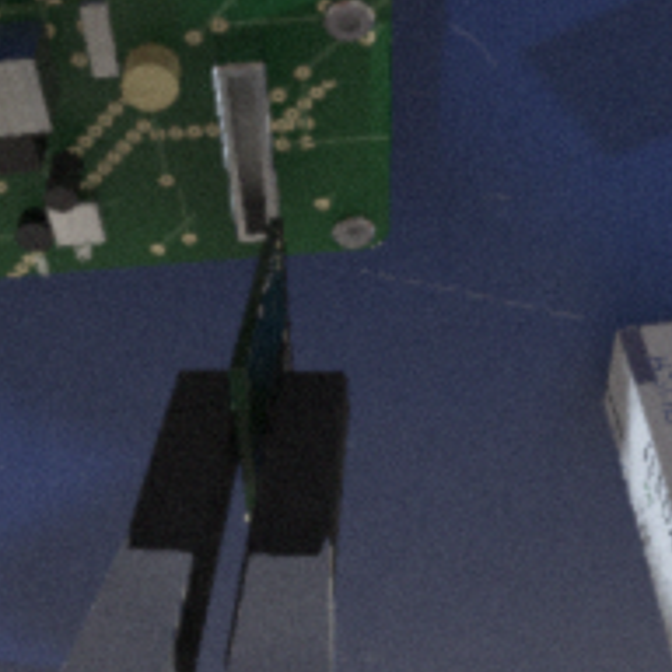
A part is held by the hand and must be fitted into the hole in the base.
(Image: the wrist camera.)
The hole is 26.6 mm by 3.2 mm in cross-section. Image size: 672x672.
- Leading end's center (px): (282, 301)
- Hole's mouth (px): (248, 160)
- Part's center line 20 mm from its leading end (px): (263, 391)
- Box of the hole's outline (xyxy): [226, 75, 269, 236]

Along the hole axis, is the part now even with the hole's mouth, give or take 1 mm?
No
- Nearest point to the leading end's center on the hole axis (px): (249, 214)
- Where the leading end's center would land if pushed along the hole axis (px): (280, 248)

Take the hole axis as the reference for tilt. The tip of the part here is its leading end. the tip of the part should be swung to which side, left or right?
left

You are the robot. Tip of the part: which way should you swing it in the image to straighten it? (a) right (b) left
b

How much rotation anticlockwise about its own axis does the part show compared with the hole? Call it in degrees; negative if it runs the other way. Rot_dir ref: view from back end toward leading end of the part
0.0

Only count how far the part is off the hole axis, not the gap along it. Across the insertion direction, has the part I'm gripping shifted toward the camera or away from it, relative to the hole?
It has shifted away from the camera.

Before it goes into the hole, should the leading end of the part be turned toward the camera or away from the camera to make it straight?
toward

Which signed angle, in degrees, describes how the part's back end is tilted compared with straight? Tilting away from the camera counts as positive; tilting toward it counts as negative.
-17.1°
